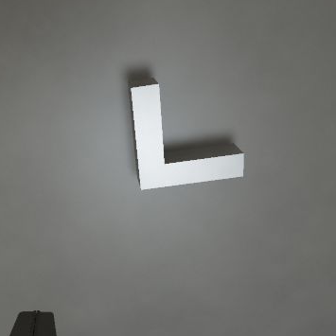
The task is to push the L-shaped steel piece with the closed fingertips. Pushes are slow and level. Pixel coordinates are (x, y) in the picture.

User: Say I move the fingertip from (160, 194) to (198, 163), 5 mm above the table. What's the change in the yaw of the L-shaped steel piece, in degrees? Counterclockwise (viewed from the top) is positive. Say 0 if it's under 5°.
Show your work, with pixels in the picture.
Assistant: In the picture, it goes mostly right.
The center of mass is at (169, 147).
The push's line passes below the center of mass.
Pushing right, below the center of mass, turns it counterclockwise.
Answer: 16
